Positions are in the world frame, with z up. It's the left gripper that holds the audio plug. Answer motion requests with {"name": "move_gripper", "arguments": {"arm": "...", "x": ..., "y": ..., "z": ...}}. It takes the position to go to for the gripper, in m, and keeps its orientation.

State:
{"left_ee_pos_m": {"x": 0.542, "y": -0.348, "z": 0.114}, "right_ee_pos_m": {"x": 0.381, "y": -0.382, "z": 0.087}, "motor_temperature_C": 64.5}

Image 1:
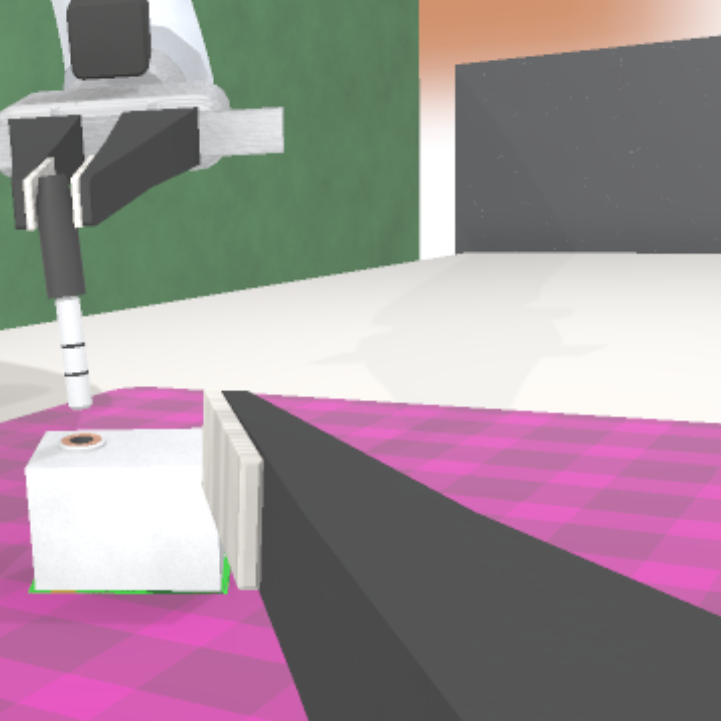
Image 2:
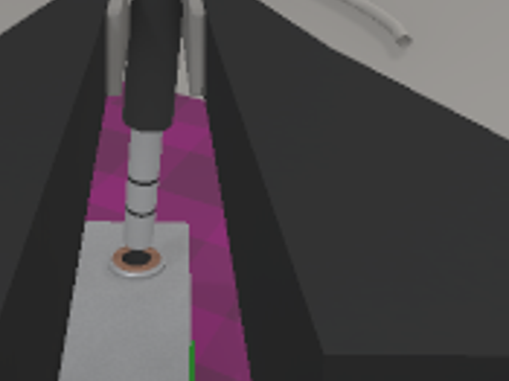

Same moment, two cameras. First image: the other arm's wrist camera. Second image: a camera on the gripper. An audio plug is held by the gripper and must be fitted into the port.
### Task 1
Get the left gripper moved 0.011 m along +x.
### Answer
{"name": "move_gripper", "arguments": {"arm": "left", "x": 0.553, "y": -0.348, "z": 0.114}}
